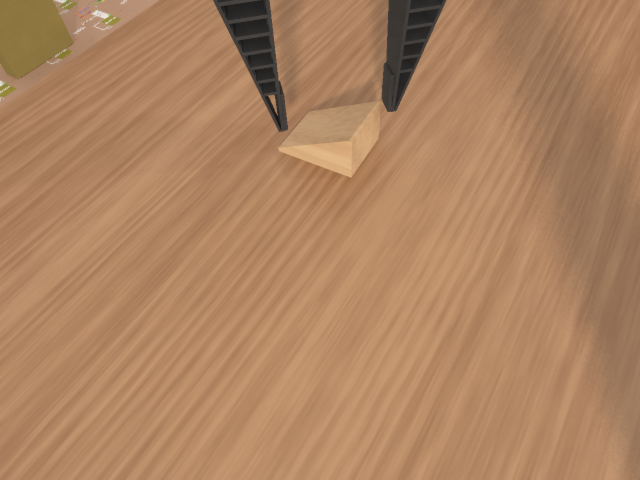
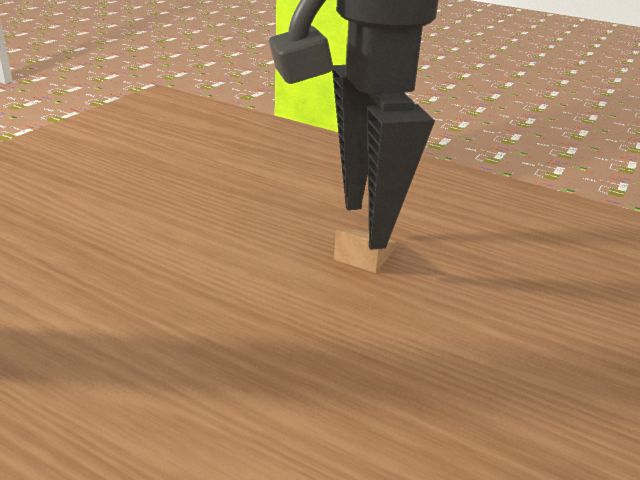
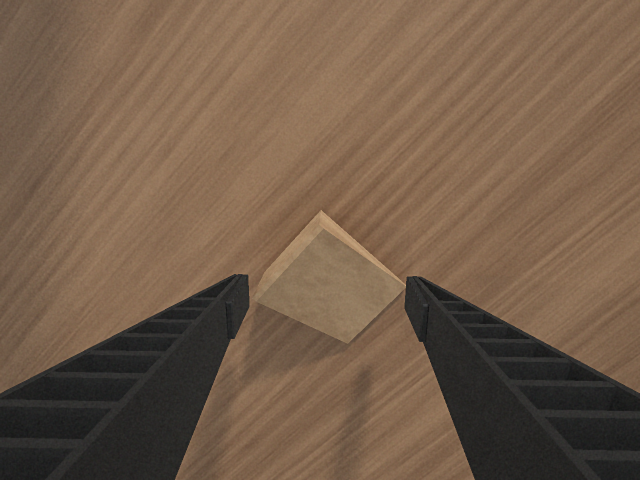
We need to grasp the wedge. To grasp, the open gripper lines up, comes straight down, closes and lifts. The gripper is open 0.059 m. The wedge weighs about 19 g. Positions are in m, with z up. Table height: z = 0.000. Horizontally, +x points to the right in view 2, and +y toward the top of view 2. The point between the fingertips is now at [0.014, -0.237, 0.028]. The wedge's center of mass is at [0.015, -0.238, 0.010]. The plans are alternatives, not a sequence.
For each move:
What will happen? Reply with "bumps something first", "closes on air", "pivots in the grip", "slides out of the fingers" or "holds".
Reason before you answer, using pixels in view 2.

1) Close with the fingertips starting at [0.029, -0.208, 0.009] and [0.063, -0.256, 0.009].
Open fingertips: [377, 229] and [422, 261]
Their height above the table: 0.009 m
Way in: clear.
The fingers overlap it by 0.003 m from their tips.
They meet a corner or a slope.
That's too steep for friction to hold.
Answer: slides out of the fingers

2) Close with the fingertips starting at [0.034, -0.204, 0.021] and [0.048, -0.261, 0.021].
Open fingertips: [383, 215] and [407, 251]
Their height above the table: 0.021 m
Way in: clear.
Between the pads: nothing. They close 0.006 m short of it.
Answer: closes on air
